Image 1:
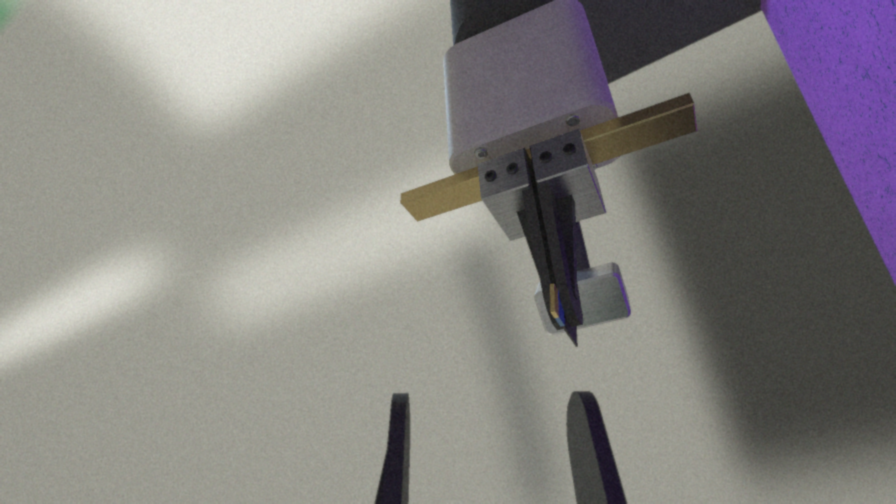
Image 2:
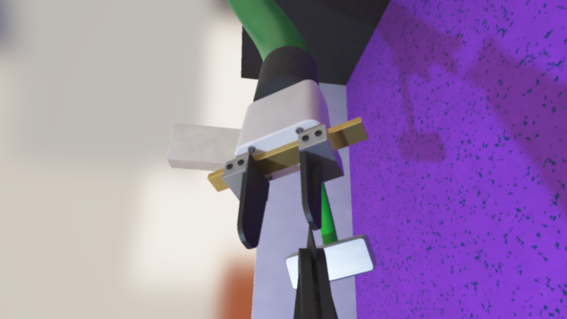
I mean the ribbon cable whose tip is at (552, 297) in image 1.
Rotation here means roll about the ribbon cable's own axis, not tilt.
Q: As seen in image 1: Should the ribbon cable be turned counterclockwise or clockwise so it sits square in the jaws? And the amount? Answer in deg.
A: 7° counterclockwise
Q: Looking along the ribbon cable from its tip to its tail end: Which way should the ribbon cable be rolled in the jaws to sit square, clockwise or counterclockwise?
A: counterclockwise
